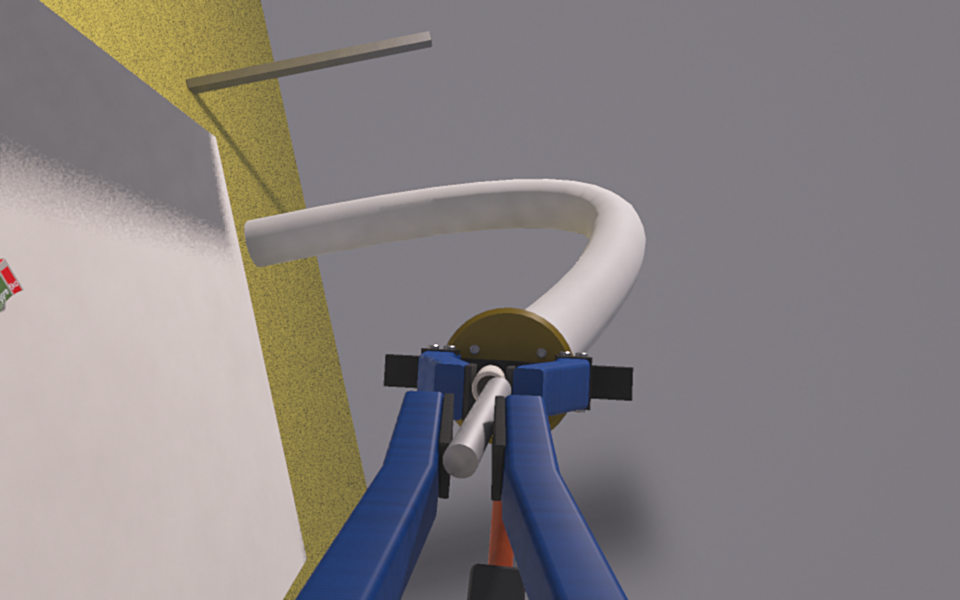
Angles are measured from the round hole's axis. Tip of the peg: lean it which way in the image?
Left
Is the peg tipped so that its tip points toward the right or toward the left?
Its tip points toward the right.
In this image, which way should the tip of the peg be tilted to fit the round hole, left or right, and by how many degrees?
Left, 9 degrees
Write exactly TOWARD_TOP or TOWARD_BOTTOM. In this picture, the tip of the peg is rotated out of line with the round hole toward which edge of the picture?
TOWARD_TOP
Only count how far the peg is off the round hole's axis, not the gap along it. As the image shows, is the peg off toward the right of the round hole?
Yes
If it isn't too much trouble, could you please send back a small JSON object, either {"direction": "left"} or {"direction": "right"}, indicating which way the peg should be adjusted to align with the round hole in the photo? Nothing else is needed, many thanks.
{"direction": "left"}
